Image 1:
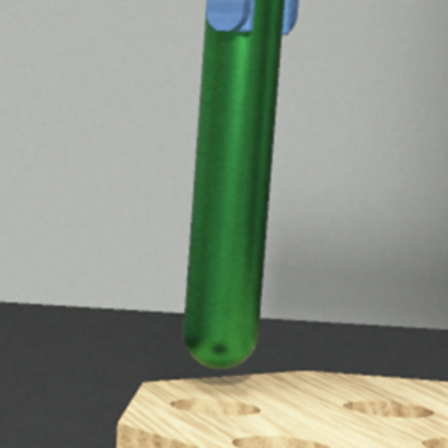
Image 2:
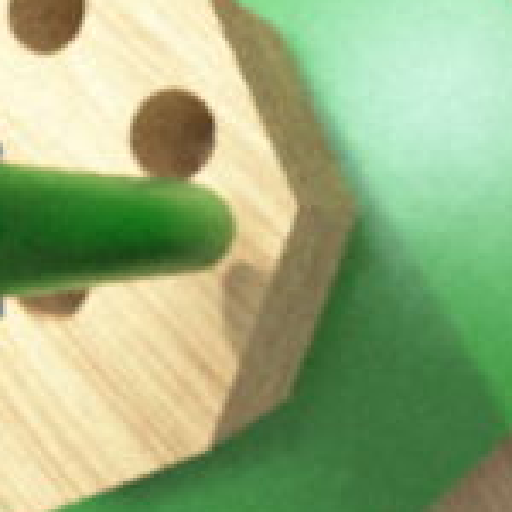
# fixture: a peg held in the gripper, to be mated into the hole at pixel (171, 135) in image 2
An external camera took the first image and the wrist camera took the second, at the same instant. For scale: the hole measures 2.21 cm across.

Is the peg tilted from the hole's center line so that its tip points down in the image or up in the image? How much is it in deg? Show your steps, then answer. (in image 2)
Tip at (205, 227)
50 mm back along its center line: (102, 228)
If it were straight, that would be at (101, 229)
The difference has a component of 0.6 px up in the image
At about 5.91 px/mm, that's 0.6 / 5.91 = 0.1 mm
Its back end leans asin(0.1 / 50) = 0° that way
Answer: 0°
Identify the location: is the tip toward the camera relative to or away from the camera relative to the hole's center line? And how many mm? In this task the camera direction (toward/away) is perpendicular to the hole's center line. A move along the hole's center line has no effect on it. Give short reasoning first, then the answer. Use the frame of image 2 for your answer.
Image 2: tip at (205, 227), hole at (171, 135)
Image 1: tip at (218, 367), hole at (215, 407)
Let g be the gap along the axis, d the offset away from image 2's camera, and s the offset downward in image 2
s ≈ 19.5 mm
In image 2 it looks -11.4 mm out along the axis: 0.39 g + 0.91 d - 0.1 s = -11.4
In image 1 it looks 10.0 mm out along the axis: 0.98 g - 0.1 d + 0.15 s = 10.0
Solving: g = 5.9 mm, d = -12.9 mm
Answer: toward, 12.9 mm
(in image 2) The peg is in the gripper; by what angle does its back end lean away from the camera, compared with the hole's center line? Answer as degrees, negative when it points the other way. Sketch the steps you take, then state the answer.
If it were straight, the peg would be seen about 21° from end-on
It's seen about 20° from end-on
Its back end leans 21 - 20 = 1° toward the camera, so its tip points away from the camera
Answer: -1
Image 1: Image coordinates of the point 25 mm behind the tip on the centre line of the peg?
(225, 270)
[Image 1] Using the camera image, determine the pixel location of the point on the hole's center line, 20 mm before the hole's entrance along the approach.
(221, 326)
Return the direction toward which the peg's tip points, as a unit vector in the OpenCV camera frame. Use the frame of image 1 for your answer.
[-0.04, 0.98, 0.19]
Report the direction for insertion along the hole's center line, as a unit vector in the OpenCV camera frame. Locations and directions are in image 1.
[-0.04, 0.98, 0.19]
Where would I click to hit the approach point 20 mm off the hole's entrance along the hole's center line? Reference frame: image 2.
(134, 127)
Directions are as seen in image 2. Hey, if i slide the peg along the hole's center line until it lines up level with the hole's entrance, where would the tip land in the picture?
(215, 227)
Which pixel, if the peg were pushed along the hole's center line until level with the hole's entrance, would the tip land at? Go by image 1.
(216, 390)
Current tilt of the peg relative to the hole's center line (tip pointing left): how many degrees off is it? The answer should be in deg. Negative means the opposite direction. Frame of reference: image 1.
0
